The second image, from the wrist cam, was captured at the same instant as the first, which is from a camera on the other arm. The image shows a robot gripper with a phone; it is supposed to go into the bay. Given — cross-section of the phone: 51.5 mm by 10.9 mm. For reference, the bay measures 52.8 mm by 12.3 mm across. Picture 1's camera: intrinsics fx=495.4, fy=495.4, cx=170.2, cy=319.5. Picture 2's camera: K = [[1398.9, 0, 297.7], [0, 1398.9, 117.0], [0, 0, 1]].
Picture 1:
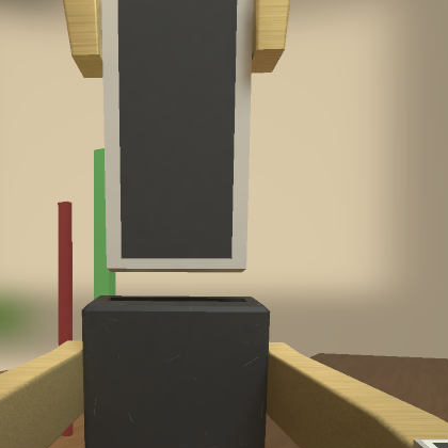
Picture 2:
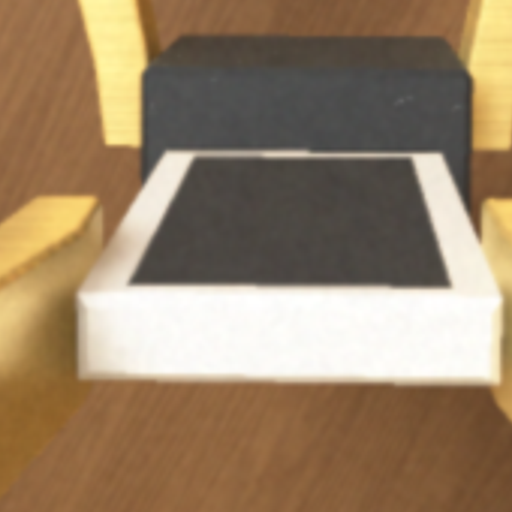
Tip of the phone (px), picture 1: [176, 271]
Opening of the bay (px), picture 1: [177, 299]
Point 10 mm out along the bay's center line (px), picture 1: [177, 273]
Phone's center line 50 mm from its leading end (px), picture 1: [176, 133]
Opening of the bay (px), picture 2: [303, 180]
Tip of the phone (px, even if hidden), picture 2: [303, 179]
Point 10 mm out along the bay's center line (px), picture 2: [301, 191]
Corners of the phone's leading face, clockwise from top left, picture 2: [175, 157], [432, 159], [431, 202], [175, 199]
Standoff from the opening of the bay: 10.9 mm
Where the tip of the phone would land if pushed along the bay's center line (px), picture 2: [304, 168]
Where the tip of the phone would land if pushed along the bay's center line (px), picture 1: [176, 300]
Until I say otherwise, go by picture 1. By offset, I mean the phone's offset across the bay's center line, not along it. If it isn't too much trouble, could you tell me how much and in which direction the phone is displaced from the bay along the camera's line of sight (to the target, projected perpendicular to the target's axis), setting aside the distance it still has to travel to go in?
2.5 mm toward the camera
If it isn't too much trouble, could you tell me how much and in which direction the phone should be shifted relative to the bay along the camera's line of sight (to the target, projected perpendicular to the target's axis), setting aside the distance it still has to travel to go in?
2.5 mm away from the camera
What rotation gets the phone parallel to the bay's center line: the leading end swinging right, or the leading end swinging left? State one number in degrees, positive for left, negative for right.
0
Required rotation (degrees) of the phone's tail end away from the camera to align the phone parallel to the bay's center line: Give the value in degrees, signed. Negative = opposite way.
0
